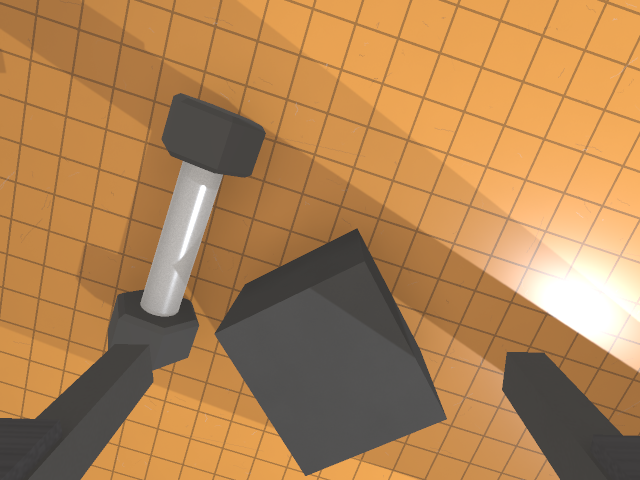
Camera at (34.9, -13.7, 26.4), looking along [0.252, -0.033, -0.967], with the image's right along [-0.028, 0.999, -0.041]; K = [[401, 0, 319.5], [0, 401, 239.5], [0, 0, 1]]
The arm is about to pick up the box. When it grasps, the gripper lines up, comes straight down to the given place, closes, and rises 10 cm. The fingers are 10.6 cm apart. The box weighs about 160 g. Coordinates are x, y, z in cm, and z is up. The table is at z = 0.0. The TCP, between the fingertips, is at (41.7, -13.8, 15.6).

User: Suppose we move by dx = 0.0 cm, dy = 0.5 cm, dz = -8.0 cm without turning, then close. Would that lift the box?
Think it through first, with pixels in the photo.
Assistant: Open fingertips: (233, 275) and (449, 278)
Their height above the table: 7.7 cm
Way in: clear.
Between the pads: nothing. They close 0.3 cm short of it.
Answer: No

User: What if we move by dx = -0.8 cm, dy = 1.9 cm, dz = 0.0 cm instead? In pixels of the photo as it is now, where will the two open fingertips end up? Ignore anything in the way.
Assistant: (212, 341) and (575, 349)

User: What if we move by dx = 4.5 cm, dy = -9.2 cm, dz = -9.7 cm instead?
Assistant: (75, 331) and (257, 335)
